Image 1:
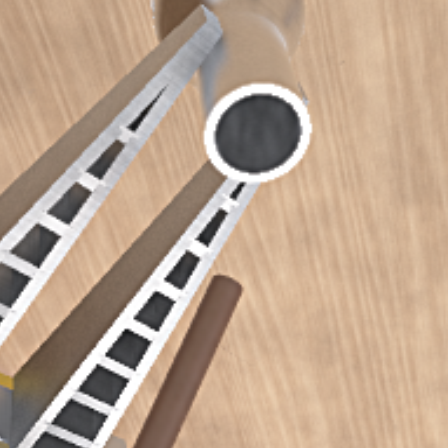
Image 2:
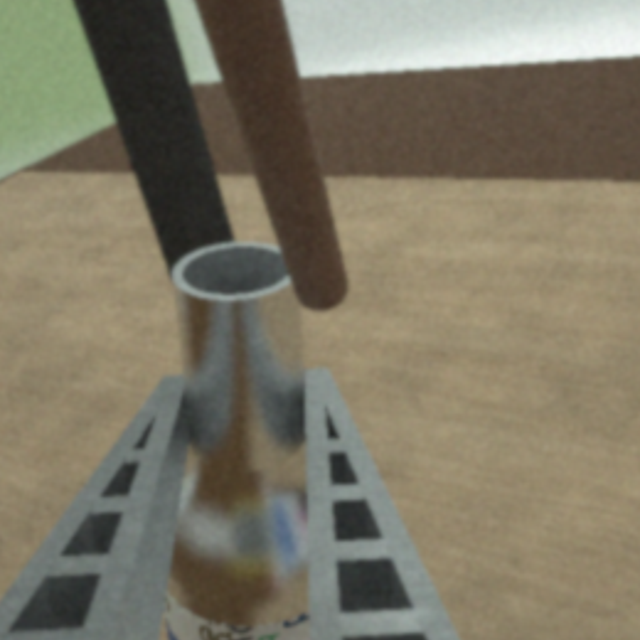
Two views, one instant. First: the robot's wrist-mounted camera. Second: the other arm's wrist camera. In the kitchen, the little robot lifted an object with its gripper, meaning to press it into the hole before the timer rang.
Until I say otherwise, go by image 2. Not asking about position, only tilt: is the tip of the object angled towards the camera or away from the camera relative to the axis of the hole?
Away

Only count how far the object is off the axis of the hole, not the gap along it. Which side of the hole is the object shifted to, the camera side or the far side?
The camera side, 26 mm.

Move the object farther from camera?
Yes

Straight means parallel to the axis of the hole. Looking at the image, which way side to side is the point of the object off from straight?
Right
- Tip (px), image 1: [227, 284]
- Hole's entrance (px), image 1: [257, 135]
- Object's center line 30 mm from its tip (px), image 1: [169, 411]
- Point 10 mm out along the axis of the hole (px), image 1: [264, 163]
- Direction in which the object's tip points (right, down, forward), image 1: [0.38, -0.87, 0.32]
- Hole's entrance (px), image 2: [236, 269]
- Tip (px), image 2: [321, 286]
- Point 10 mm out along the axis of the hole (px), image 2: [232, 209]
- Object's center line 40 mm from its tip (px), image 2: [259, 71]
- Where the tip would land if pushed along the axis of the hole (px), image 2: [323, 352]
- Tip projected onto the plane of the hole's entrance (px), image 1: [222, 256]

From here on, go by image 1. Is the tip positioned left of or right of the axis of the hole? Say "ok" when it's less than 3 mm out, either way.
Left

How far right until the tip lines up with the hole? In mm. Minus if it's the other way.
11

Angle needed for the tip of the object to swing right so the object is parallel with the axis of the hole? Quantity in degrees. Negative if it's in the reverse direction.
-30.3

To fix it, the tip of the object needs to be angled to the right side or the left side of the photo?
It needs to be angled to the left side.
